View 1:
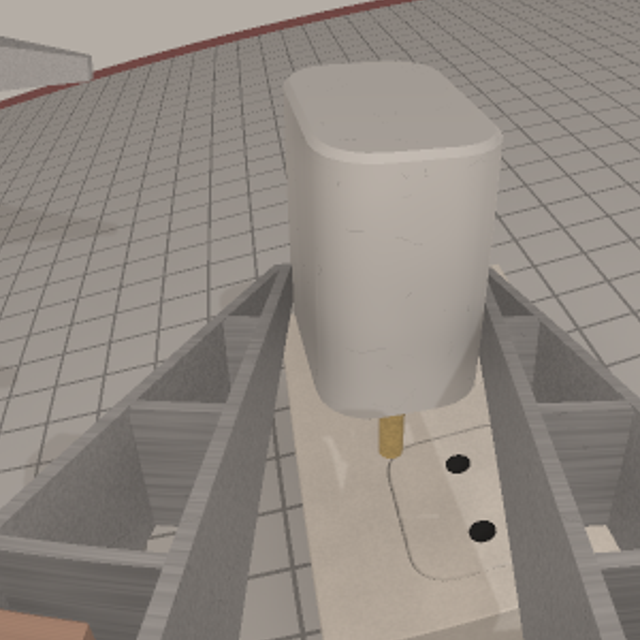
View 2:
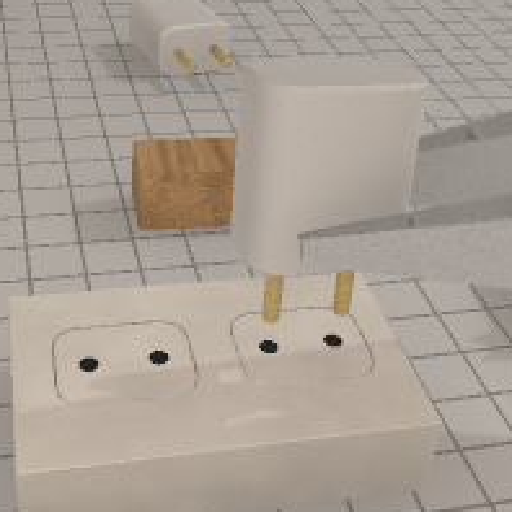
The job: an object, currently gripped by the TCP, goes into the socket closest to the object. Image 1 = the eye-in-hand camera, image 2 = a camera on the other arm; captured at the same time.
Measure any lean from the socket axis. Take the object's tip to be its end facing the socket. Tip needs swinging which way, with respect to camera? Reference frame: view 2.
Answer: Away from the camera.
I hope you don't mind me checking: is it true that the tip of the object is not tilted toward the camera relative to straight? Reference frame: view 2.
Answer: No
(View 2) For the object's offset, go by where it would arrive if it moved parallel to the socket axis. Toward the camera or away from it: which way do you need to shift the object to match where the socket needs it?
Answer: Away
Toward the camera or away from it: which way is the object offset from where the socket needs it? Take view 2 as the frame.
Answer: Toward
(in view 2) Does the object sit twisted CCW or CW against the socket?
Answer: It sits twisted 4° CCW.
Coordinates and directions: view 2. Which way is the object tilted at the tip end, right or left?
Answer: Right
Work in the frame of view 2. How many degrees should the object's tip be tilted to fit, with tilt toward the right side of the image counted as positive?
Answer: -2°
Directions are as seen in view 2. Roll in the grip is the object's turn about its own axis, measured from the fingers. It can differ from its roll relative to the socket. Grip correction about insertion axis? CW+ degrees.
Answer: +15°
